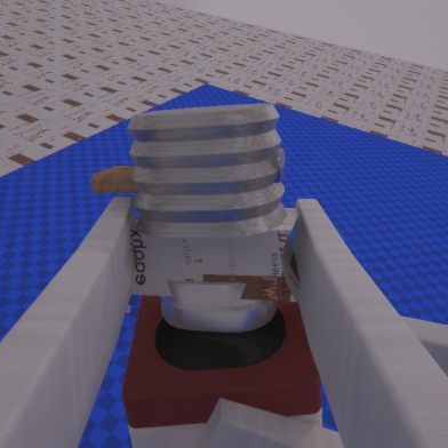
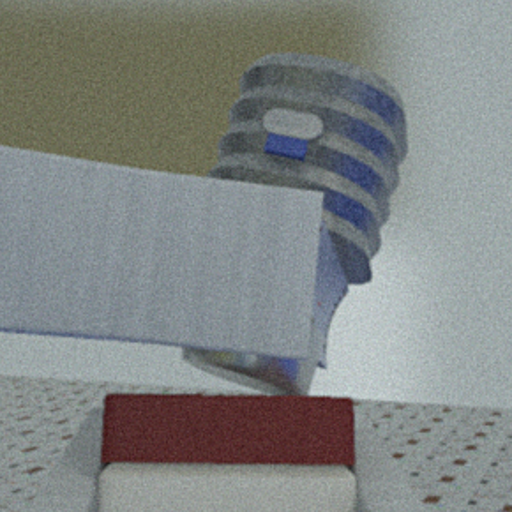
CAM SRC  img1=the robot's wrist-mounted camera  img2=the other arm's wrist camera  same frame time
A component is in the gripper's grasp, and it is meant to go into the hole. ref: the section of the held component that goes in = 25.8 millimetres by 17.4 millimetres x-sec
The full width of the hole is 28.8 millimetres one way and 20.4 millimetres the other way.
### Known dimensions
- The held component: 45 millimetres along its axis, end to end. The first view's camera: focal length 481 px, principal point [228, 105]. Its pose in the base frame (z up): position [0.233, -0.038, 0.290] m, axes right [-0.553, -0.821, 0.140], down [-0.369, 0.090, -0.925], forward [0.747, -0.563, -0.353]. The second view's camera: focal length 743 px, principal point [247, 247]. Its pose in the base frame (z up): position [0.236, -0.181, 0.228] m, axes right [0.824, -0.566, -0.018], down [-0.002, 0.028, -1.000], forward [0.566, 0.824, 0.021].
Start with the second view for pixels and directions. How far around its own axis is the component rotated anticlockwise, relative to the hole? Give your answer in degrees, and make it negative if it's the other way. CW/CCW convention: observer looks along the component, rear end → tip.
-15

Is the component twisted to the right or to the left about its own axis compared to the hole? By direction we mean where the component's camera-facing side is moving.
left

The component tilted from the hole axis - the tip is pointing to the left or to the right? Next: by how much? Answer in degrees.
left, 17°

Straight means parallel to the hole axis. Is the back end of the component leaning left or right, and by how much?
Right, 17°

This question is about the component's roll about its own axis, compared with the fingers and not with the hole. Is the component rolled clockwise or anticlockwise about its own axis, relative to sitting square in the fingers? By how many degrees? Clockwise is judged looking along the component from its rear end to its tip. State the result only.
clockwise, 16°

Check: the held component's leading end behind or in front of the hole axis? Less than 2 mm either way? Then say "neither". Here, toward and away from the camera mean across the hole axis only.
neither

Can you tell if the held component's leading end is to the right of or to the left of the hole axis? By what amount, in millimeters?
right, 2 mm

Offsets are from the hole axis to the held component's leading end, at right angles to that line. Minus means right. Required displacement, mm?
2 mm

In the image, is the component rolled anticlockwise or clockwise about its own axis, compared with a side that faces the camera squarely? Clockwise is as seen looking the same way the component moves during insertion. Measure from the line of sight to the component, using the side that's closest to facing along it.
clockwise
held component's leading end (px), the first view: [219, 311]
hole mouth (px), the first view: [220, 329]
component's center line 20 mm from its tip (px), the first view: [212, 222]
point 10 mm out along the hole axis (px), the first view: [216, 292]
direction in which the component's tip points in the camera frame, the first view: [0.08, 1.00, 0.04]
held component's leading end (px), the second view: [244, 381]
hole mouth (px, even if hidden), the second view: [228, 401]
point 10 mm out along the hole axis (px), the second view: [230, 331]
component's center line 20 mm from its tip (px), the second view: [284, 252]
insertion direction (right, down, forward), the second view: [-0.01, 0.97, -0.24]
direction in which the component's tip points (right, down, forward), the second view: [-0.30, 0.93, -0.23]
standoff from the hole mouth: 3 mm
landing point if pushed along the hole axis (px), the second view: [244, 401]
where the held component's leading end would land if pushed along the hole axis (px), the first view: [220, 322]

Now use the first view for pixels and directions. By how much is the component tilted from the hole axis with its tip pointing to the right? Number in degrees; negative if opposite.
-2

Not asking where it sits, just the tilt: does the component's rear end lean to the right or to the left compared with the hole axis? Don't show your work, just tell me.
right
